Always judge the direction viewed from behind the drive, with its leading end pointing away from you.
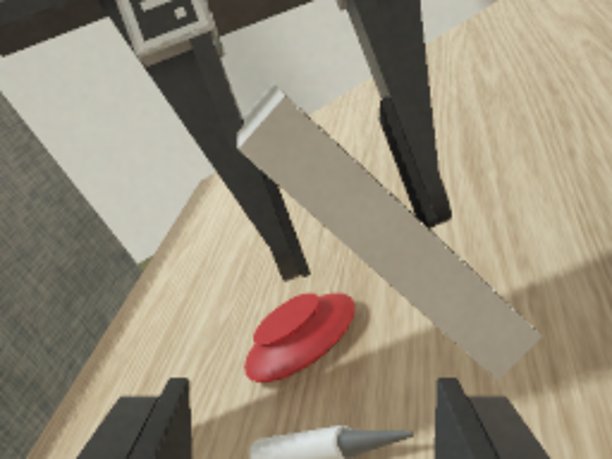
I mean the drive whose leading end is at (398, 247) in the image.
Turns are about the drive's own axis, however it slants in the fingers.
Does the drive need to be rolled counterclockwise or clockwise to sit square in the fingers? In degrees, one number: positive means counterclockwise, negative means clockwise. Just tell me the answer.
+28
